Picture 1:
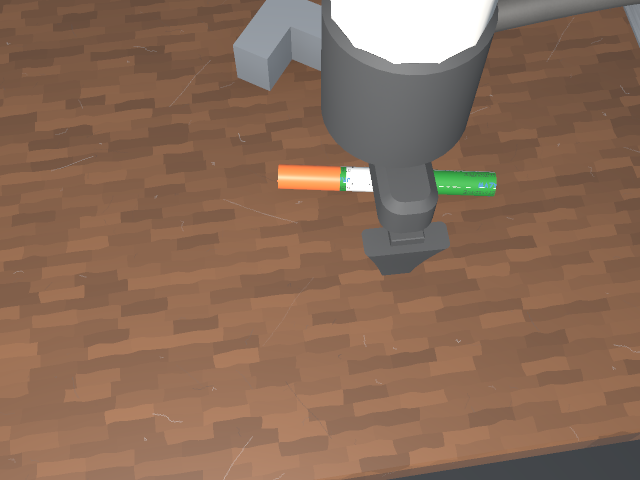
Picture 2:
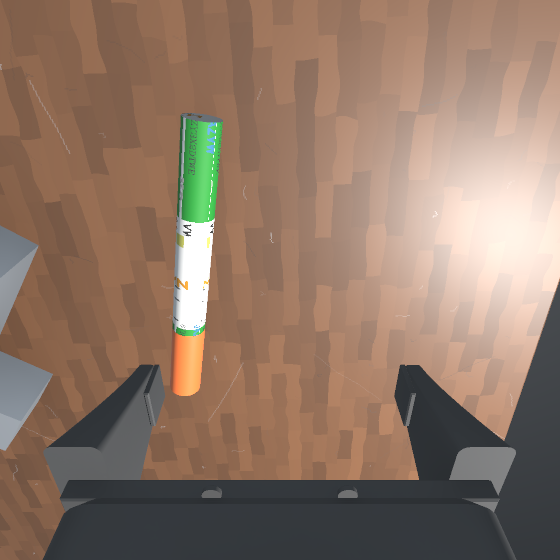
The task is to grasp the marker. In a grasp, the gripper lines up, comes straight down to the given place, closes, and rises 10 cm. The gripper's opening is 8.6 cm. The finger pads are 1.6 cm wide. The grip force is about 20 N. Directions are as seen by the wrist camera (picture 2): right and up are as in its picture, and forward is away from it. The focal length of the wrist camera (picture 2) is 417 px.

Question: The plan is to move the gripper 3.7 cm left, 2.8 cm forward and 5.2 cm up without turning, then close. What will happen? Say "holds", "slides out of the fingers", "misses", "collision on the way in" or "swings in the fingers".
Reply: slides out of the fingers

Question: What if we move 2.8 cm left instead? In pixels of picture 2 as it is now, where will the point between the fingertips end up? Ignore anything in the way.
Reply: [202, 380]

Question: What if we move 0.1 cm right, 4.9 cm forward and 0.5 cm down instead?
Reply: [282, 365]

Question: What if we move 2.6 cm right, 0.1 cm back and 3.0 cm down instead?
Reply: [349, 463]

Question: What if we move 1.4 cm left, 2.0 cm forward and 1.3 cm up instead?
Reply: [245, 337]

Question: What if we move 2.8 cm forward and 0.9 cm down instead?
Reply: [279, 385]

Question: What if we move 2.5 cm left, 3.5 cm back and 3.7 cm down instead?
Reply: [190, 539]
